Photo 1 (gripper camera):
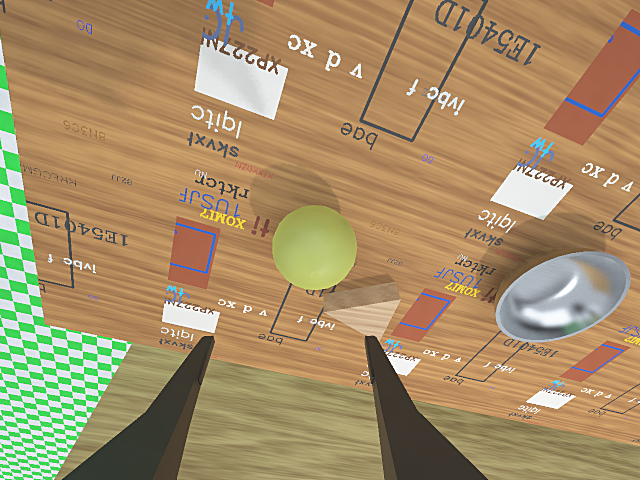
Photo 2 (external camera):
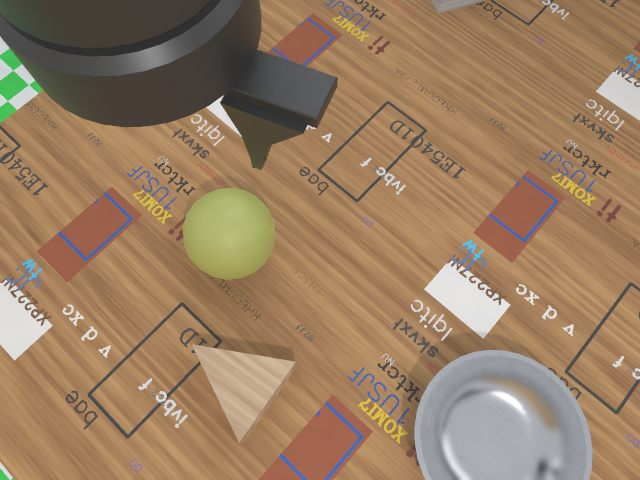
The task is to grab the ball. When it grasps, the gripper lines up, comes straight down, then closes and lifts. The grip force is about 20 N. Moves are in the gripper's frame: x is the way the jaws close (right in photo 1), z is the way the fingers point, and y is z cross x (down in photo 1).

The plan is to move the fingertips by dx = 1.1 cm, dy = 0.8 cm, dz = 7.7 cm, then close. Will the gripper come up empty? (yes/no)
no

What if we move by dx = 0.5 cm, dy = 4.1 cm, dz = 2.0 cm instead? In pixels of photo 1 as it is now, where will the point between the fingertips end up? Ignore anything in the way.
(304, 358)

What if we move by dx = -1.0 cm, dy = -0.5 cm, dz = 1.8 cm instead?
(269, 298)
